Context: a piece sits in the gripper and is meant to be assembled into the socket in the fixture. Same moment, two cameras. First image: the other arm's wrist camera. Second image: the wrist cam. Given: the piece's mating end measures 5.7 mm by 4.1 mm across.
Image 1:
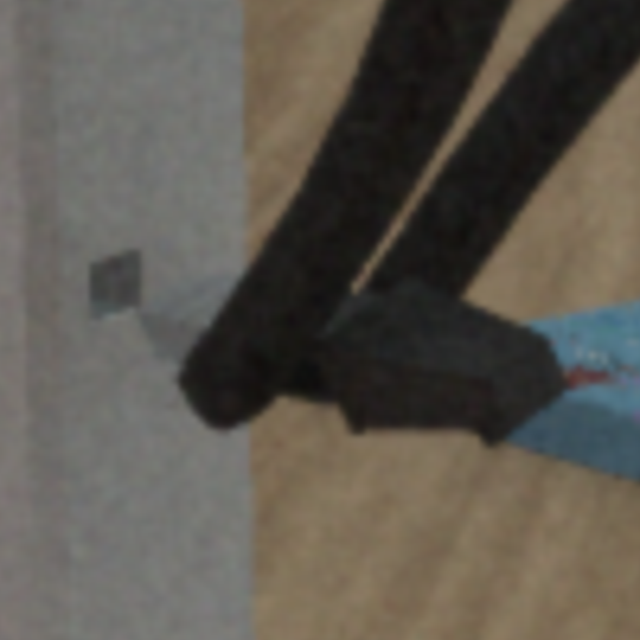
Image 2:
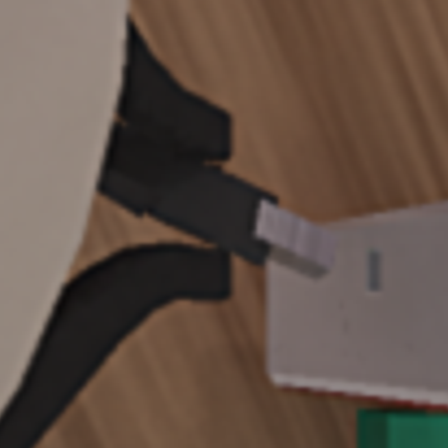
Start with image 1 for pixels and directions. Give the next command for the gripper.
Tilt the piece's back end 21.8 degrees farther from the camera, pivoting on its tip. Turn it 22.6 degrees clockwise, as seen from its back end. Move the piece 1.5 mm up in the image and 1.2 mm farther from the camera. Then slide it straight in.
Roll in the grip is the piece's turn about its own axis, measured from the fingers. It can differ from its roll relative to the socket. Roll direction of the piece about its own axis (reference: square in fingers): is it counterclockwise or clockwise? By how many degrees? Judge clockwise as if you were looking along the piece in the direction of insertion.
counterclockwise, 21.7 degrees
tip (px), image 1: (174, 314)
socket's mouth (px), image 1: (116, 286)
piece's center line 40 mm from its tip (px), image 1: (501, 378)
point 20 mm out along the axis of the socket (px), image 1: (341, 317)
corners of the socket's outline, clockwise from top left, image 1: (89, 264), (141, 248), (142, 307), (91, 323)
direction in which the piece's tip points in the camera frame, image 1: [-0.61, -0.08, 0.79]
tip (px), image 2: (327, 258)
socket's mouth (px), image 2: (372, 270)
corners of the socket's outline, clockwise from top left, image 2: (366, 249), (379, 248), (379, 291), (366, 292)
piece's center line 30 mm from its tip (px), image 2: (132, 167)
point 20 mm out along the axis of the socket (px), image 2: (236, 267)
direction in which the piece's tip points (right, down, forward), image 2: [0.79, 0.36, 0.50]
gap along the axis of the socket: 6.4 mm
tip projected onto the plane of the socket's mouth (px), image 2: (369, 259)
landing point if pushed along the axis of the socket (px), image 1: (103, 304)
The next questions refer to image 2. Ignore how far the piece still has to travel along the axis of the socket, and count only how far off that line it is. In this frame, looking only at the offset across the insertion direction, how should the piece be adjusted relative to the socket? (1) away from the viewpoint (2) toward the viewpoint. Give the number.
2
